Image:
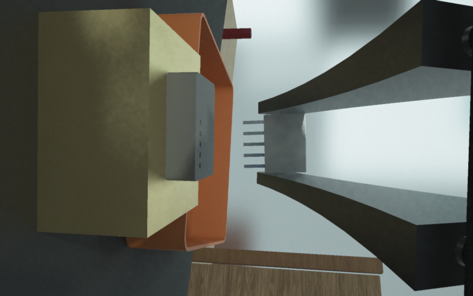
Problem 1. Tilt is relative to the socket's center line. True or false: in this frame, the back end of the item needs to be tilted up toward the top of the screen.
False
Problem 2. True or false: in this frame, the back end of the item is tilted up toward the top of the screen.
True
